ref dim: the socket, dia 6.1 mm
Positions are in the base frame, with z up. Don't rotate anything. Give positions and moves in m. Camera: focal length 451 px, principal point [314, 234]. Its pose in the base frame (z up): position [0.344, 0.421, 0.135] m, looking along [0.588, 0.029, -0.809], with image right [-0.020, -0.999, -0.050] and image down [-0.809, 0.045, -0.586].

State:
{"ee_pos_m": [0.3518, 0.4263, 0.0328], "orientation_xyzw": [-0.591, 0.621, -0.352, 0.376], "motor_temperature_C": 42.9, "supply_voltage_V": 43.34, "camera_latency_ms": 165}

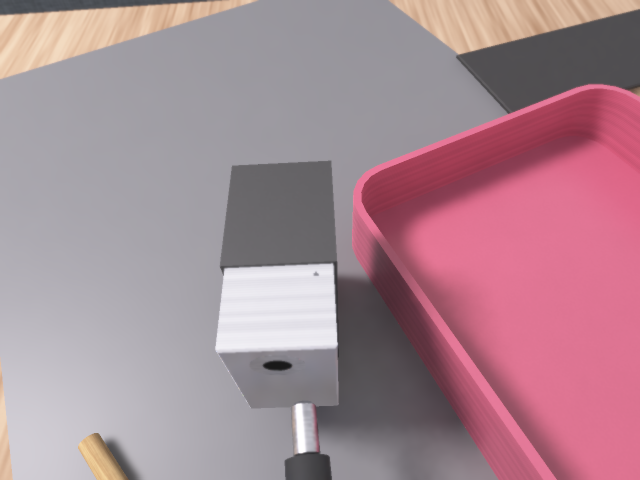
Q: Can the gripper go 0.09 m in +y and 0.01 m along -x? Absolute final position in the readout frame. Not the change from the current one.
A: [0.3418, 0.5163, 0.0328]
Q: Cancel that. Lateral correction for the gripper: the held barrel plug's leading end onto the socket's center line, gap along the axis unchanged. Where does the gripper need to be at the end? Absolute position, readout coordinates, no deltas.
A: [0.3518, 0.4307, 0.0433]
